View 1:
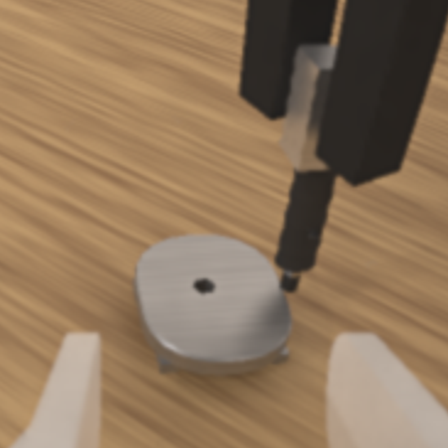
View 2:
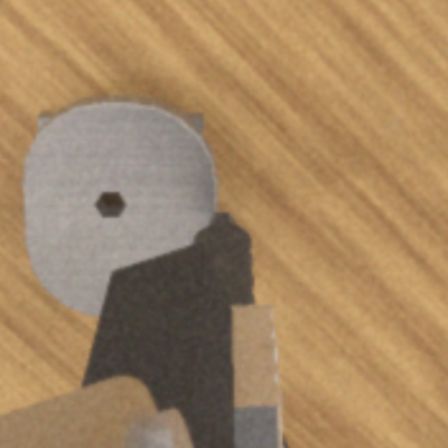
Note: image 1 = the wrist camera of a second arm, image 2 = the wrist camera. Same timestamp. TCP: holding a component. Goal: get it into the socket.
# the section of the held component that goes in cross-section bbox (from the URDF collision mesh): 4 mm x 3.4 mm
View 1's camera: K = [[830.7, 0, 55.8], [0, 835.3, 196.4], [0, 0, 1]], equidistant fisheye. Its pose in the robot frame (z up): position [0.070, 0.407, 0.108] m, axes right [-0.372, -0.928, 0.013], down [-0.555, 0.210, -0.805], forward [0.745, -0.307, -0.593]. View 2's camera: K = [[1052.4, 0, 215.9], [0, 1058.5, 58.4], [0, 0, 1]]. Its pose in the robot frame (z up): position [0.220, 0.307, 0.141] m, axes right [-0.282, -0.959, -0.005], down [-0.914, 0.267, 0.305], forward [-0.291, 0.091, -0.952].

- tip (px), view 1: (288, 286)
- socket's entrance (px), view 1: (204, 286)
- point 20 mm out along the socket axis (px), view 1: (218, 197)
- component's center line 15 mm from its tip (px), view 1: (304, 222)
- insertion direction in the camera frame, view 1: [-0.01, 0.81, 0.59]
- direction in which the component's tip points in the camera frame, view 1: [-0.01, 0.81, 0.59]
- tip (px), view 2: (222, 222)
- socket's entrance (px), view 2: (110, 205)
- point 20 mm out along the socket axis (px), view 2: (94, 276)
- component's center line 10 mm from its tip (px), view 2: (222, 257)
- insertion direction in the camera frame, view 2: [0.01, -0.31, 0.95]
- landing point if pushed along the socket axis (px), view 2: (222, 221)
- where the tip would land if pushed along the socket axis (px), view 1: (288, 288)

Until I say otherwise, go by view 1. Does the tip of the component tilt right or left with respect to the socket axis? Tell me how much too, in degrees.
0°
